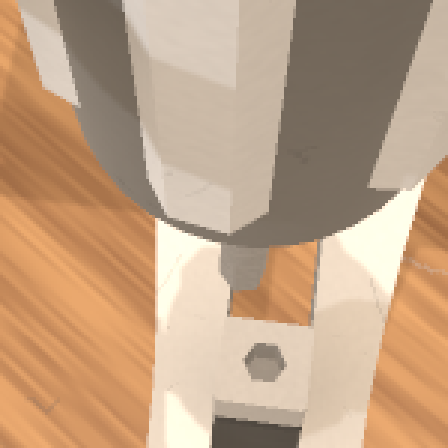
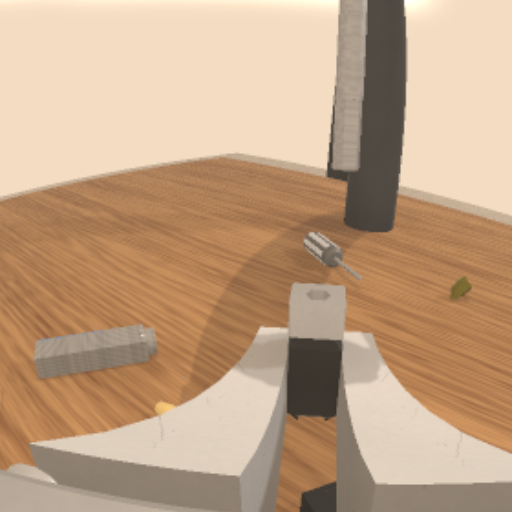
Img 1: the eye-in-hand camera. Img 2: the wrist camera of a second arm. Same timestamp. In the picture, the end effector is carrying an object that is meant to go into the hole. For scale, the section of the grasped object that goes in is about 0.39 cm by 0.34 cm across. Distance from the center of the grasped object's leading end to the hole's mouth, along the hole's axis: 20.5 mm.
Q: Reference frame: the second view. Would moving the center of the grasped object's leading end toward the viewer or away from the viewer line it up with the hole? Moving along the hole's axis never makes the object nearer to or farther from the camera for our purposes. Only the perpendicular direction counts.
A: Away

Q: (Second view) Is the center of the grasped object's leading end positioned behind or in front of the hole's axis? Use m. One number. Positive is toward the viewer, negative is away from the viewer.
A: 0.0014

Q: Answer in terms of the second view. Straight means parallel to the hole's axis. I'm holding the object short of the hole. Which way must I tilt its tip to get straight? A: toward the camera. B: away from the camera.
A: B

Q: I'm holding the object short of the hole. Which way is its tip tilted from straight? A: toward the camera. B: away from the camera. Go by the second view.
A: A

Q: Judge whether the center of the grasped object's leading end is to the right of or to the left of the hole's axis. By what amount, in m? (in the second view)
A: 0.0029 m right

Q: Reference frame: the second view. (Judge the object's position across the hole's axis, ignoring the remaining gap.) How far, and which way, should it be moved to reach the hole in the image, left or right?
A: 2.9 mm left

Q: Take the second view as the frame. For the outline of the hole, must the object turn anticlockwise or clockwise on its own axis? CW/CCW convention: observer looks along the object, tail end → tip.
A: Clockwise

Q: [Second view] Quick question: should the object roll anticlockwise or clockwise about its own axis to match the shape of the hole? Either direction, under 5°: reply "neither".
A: Clockwise
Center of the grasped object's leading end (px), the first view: (242, 270)
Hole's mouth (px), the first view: (264, 362)
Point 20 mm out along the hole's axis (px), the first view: (273, 293)
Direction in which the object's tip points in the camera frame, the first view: [-0.01, 0.41, 0.91]
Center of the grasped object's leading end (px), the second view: (345, 170)
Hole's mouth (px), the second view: (318, 294)
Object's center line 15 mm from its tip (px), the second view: (350, 65)
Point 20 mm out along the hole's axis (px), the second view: (325, 170)
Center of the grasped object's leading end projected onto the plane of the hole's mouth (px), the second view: (336, 300)
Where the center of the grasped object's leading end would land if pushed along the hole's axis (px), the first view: (237, 344)
